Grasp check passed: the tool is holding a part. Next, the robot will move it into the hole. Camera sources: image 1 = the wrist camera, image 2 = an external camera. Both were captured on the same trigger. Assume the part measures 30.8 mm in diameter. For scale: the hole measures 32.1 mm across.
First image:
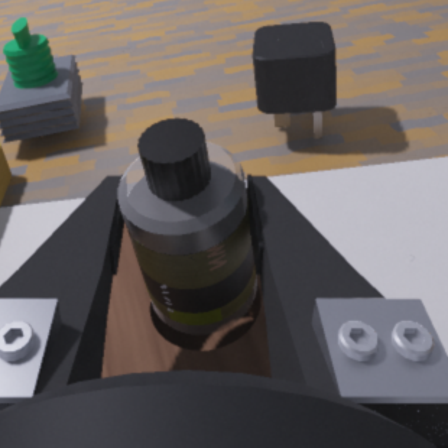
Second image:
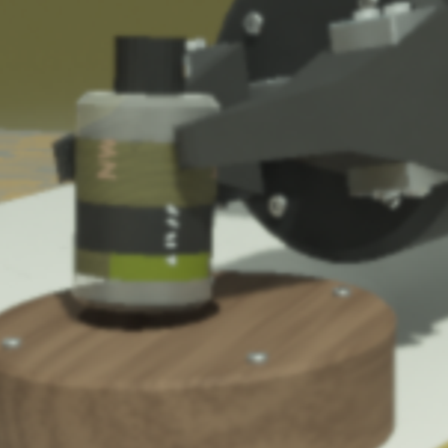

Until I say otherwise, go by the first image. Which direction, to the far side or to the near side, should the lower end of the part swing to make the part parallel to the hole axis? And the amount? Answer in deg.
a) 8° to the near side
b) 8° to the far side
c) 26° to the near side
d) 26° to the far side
a
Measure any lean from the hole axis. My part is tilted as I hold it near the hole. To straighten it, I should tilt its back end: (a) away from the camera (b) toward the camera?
a
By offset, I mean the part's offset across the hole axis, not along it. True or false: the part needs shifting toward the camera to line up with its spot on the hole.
True
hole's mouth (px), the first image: (204, 300)
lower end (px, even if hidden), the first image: (203, 287)
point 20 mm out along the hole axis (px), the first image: (195, 248)
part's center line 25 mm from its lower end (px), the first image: (191, 230)
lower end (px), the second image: (140, 303)
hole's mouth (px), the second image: (148, 312)
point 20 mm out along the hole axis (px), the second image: (143, 223)
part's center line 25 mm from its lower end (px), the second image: (145, 188)
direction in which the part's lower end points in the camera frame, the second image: [-0.02, 0.96, 0.29]
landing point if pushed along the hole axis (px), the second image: (141, 314)
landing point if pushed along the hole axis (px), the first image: (204, 293)
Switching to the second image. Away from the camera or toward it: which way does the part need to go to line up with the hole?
away
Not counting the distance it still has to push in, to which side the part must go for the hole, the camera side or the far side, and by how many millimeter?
To the far side, 1.7 mm.
